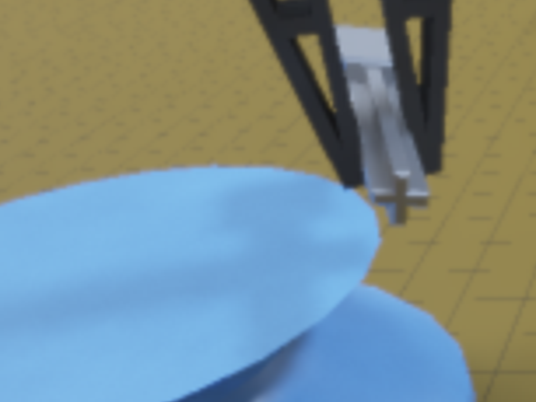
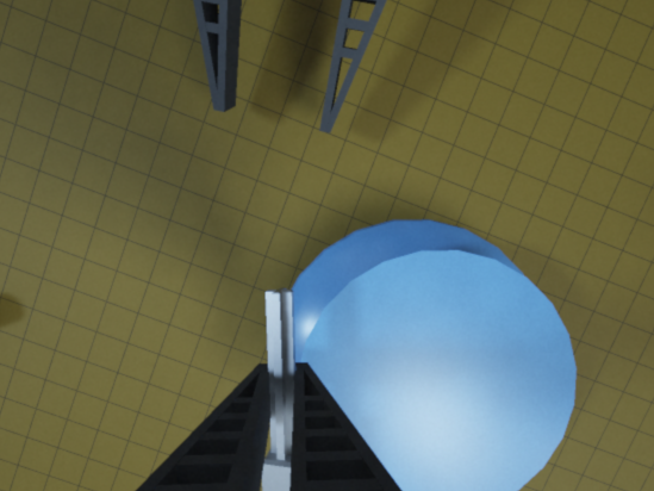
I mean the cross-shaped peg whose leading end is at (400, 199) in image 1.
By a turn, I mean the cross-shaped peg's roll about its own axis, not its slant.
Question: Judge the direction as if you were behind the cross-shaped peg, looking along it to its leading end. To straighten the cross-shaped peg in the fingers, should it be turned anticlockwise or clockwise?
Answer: clockwise
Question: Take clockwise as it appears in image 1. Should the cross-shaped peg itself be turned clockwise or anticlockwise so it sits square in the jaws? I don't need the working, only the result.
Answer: anticlockwise
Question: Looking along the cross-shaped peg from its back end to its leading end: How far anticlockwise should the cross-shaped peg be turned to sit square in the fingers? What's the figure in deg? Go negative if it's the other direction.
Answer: -14.5
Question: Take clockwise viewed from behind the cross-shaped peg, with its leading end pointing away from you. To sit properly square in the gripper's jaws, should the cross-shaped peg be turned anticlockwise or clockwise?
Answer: clockwise
